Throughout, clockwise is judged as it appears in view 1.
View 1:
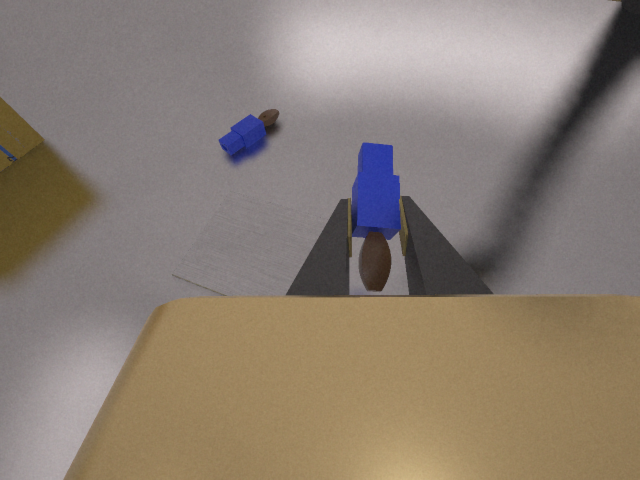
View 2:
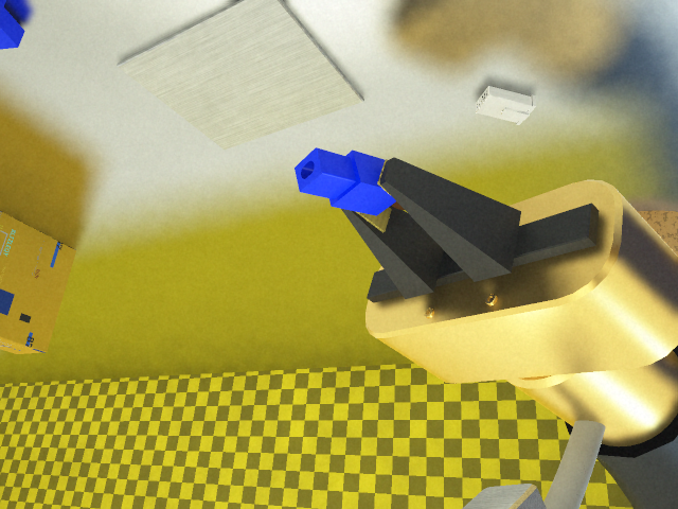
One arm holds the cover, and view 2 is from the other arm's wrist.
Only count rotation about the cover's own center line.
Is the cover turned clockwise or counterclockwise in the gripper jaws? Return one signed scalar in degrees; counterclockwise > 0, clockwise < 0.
-12.5

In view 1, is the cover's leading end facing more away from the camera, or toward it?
Away

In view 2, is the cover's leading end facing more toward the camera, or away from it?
Toward
